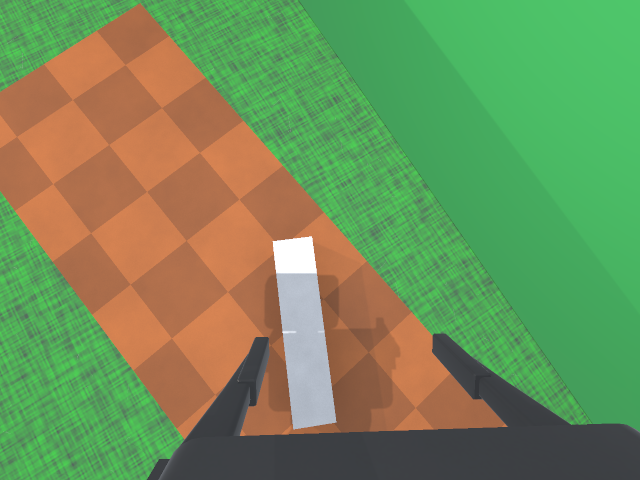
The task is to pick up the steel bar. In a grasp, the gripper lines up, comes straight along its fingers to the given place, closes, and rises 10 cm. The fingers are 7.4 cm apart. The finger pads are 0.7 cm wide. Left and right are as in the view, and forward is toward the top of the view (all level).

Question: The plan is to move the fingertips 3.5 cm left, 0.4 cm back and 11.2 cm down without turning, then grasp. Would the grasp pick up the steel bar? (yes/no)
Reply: yes

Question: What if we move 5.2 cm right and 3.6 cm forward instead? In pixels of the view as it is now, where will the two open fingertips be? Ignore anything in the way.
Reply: (381, 265) and (532, 264)

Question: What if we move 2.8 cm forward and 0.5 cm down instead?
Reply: (272, 284) and (424, 282)

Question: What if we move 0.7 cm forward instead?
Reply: (269, 330) and (431, 327)

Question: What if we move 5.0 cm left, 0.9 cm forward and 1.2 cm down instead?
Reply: (170, 322) and (321, 319)

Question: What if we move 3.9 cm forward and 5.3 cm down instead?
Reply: (281, 267) and (394, 265)

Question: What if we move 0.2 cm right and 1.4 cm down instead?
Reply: (276, 341) and (424, 338)

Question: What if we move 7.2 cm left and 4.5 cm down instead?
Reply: (156, 332) and (282, 330)
